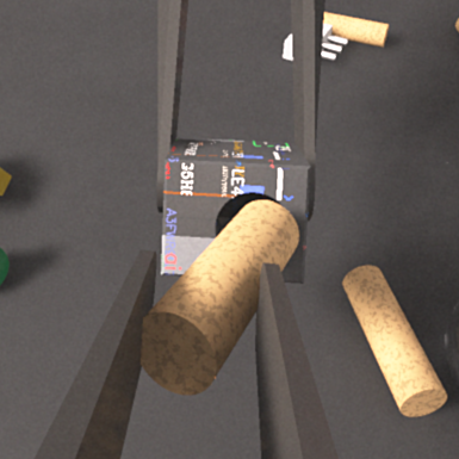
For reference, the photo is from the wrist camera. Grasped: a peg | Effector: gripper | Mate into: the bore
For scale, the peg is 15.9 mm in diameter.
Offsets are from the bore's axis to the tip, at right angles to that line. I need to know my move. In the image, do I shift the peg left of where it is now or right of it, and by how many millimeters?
Left of it, 4 mm

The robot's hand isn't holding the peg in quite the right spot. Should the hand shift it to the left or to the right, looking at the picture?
It should shift it to the left.

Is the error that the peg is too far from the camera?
No

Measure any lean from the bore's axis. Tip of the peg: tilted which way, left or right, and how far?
23° to the right

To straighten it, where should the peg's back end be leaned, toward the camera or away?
It should be leaned toward the camera.

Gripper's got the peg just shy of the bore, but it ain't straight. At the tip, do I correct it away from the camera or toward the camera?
Away
